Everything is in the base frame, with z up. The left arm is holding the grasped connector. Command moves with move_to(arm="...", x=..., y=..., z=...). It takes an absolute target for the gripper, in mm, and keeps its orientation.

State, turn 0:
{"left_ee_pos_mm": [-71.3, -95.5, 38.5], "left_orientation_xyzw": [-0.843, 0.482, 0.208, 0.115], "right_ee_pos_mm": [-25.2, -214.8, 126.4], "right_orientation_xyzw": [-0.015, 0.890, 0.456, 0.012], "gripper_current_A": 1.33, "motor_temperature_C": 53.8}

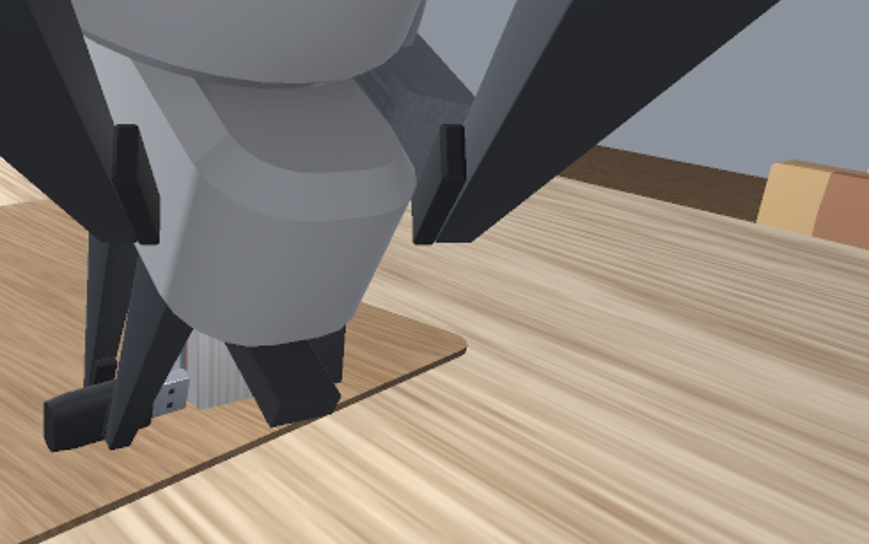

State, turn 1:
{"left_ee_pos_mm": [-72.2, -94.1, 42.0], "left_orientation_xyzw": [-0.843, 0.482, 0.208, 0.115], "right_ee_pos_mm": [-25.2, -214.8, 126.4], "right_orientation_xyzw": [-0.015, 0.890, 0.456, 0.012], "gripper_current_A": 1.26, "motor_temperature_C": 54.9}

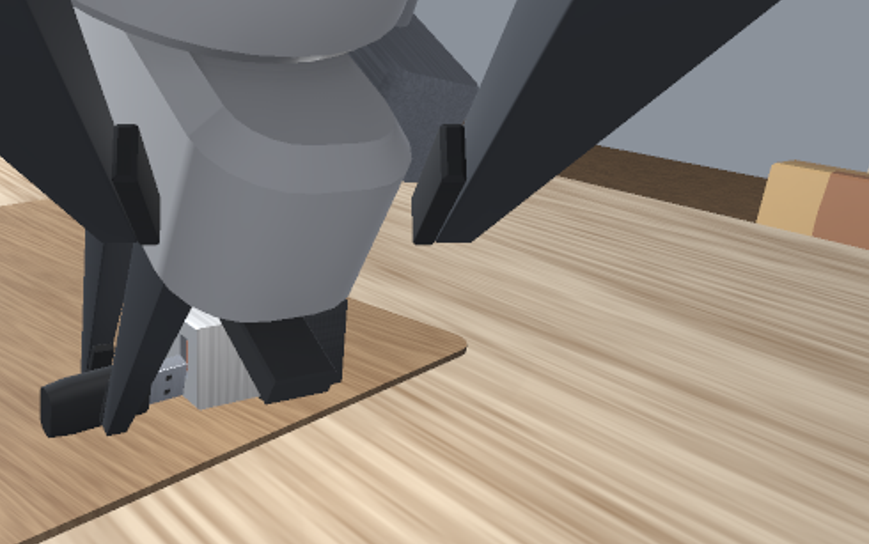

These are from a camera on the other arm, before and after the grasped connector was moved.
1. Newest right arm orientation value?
[-0.015, 0.890, 0.456, 0.012]

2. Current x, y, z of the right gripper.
[-25.2, -214.8, 126.4]
